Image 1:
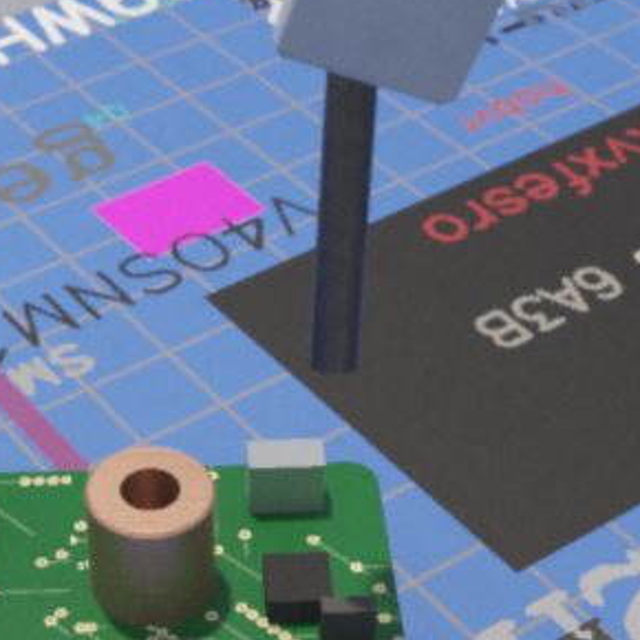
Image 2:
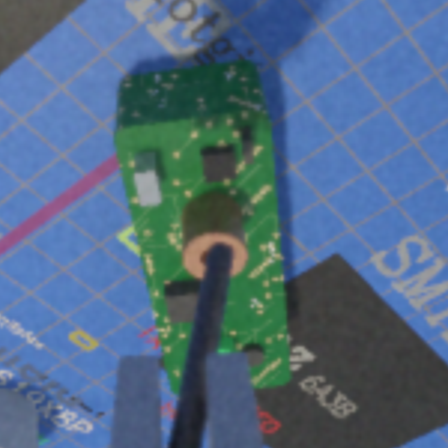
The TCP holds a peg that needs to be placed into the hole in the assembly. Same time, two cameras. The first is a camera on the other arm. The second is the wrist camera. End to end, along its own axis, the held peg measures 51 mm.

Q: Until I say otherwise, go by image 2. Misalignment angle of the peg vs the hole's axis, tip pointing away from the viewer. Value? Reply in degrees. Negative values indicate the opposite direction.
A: 1

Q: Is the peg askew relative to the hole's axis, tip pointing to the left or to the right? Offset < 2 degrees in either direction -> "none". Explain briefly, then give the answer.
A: Tip at (221,251)
30 mm back along its center line: (198,376)
If it were straight, that would be at (234,379)
The difference has a component of 36.2 px to the left
At about 6.32 px/mm, that's 36.2 / 6.32 = 5.7 mm
Its tail end leans asin(5.7 / 30) = 11° that way, so its tip points to the right
Answer: right

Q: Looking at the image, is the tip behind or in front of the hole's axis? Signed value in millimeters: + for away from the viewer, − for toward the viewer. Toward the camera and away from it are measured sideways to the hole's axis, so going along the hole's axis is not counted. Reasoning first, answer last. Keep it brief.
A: Image 2: tip at (221,251), hole at (215,258)
Image 1: tip at (333,362), hole at (150,489)
Let g be the gap along the axis, d the offset away from image 2's camera, and s the offset to the right in image 2
s ≈ 1.3 mm
In image 2 it looks -1.1 mm out along the axis: 0.68 g + 0.74 d = -1.1
In image 1 it looks 19.4 mm across the axis (right is positive): -1.0 d - 0.03 s = 19.4
Solving: g = 19.5 mm, d = -19.4 mm
Answer: -19.4
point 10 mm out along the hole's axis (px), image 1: (148,423)
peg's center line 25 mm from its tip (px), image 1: (348,138)
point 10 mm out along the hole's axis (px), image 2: (218,290)
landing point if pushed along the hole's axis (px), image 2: (214,189)
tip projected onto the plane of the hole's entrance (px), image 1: (325,496)

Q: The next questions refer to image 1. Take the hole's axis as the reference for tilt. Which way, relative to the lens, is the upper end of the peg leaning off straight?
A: Away from the lens

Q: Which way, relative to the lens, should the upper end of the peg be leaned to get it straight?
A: Toward the lens
